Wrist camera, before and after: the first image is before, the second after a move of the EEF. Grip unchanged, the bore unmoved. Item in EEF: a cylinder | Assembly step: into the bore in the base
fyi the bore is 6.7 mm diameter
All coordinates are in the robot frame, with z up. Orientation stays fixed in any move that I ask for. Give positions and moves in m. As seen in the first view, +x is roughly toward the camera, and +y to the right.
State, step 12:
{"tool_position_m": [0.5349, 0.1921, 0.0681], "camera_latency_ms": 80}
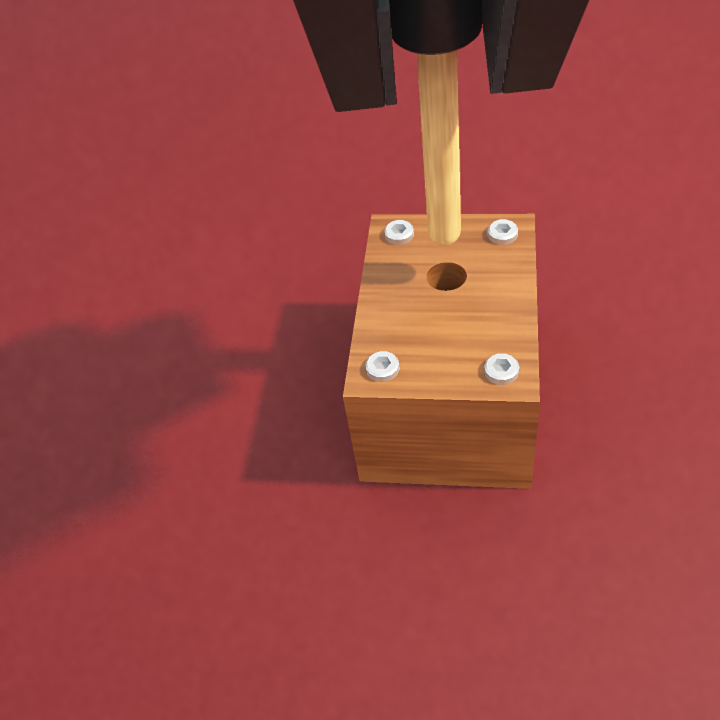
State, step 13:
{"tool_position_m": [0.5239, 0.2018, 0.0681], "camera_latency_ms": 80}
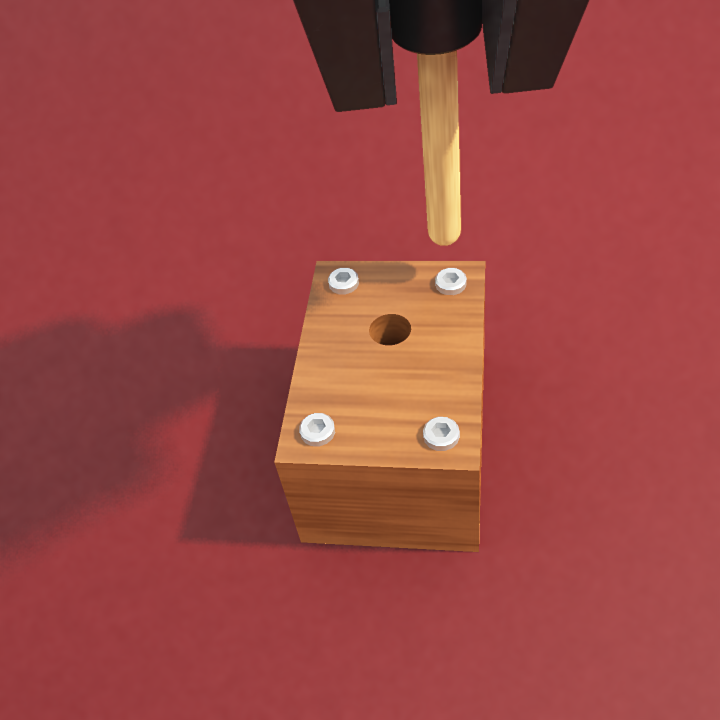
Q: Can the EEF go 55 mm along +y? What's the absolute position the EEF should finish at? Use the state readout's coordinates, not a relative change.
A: [0.5239, 0.2568, 0.0681]
